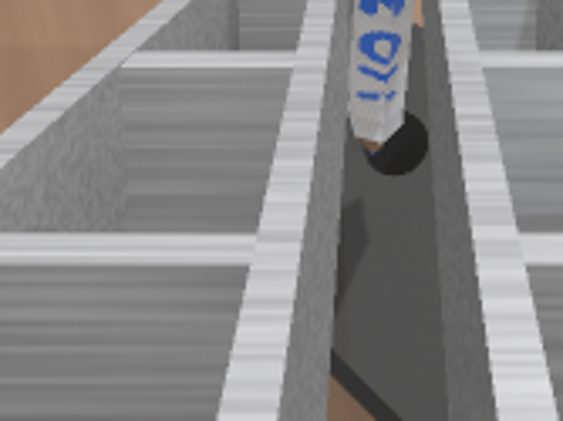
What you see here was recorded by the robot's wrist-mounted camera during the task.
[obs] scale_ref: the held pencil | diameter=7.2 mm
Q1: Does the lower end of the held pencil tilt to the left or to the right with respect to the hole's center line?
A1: left
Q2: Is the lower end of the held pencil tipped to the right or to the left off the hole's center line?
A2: left
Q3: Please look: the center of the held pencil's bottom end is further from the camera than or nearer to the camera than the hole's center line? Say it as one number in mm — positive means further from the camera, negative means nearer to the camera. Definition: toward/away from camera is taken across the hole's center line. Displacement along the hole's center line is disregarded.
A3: -3.1
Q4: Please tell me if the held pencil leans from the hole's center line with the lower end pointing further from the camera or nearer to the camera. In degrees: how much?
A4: nearer, 1 degree
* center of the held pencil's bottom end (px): (372, 151)
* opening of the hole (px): (395, 142)
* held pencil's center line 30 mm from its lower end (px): (380, 26)
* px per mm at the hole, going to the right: 7.1
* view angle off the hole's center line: 24 degrees
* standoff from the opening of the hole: 6.5 mm
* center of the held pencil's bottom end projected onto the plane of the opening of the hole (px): (378, 170)
